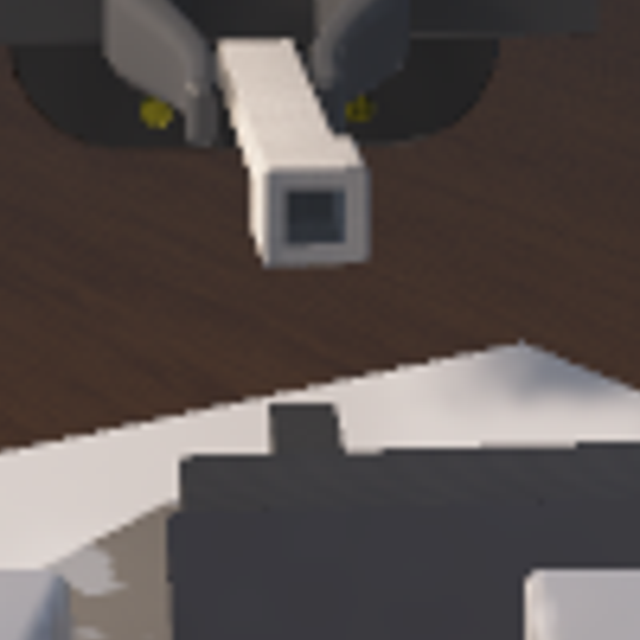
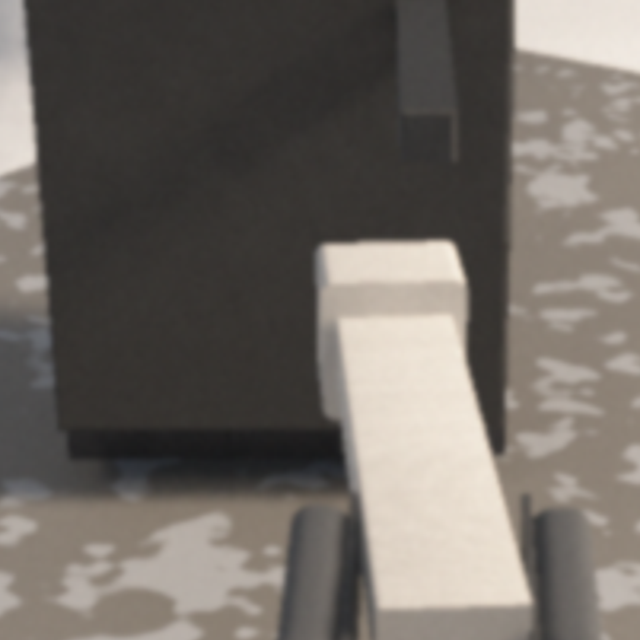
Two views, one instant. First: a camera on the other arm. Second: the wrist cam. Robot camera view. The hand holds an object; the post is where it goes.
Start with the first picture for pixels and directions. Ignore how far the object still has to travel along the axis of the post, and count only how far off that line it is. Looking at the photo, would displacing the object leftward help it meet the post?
Yes
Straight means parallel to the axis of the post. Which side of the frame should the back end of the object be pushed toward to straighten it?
Right
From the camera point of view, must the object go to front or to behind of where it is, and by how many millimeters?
To behind, 3.6 mm
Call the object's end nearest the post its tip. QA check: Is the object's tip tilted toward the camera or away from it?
The tip is tilted 4° away from the camera.
